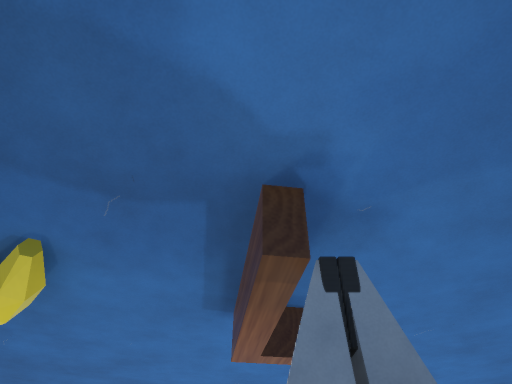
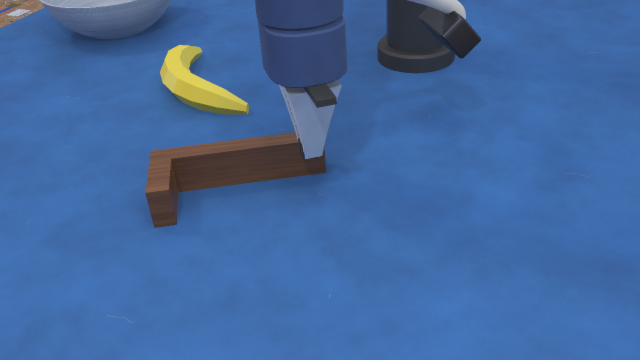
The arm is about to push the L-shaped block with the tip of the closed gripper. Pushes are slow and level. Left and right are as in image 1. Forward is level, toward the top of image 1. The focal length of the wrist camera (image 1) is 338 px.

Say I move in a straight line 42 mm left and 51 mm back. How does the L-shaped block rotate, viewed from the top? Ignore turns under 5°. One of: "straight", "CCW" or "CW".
CCW

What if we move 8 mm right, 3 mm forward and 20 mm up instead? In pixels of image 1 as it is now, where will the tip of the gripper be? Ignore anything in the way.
(364, 312)

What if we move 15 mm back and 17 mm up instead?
(332, 321)
